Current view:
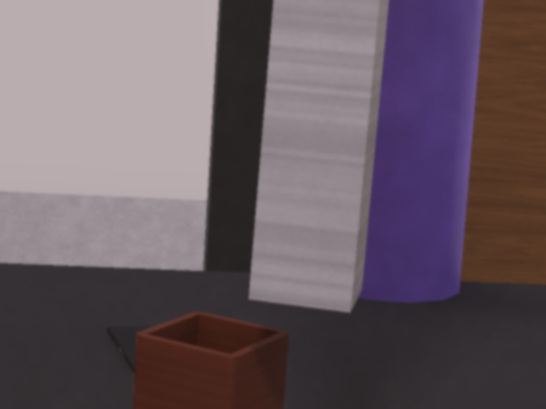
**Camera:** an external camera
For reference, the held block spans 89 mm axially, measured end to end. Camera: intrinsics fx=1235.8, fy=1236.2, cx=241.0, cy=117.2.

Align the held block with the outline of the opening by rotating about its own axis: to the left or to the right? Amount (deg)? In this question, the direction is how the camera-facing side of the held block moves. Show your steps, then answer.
Across its leading end, its midline runs from (258, 289) to (356, 302)
Matched to the opening, that would run from (263, 286) to (351, 305)
So it's rolled about 19° to the right
Final answer: Left, 19 deg
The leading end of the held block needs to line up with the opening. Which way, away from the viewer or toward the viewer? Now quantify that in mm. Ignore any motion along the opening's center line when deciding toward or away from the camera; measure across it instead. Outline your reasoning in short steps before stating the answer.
Leading end at (306, 295), opening at (214, 333)
Gap along the axis ≈ 11.2 mm
Pushed straight in, it lands at (302, 354)
Its miss has a component of 15.4 px toward the viewer
Scale that way ≈ 1.52 px/mm
Offset = 15.4 / 1.52 = 10.1 mm
Final answer: Away, 10.1 mm
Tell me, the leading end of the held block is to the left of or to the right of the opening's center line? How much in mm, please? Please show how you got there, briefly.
Leading end at (306, 295), opening at (214, 333)
Gap along the axis ≈ 11.2 mm
Pushed straight in, it lands at (302, 354)
Its miss has a component of 90.1 px to the right
Scale that way ≈ 5.25 px/mm
Offset = 90.1 / 5.25 = 17.2 mm
Final answer: Right, 17.2 mm
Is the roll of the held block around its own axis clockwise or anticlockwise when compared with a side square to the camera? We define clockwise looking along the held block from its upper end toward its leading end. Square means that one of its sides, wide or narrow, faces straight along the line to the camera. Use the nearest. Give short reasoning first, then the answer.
Across its leading end, its midline runs from (258, 289) to (356, 302)
Square to the camera, that would run from (257, 290) to (356, 300)
So it's rolled about 8° clockwise
Final answer: Clockwise
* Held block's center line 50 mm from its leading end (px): (330, 25)
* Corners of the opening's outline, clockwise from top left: (145, 334), (199, 314), (280, 332), (230, 354)
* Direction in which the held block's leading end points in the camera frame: [-0.08, 0.99, 0.11]
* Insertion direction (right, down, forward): [-0.06, 0.99, 0.11]
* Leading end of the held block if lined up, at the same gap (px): (217, 276)
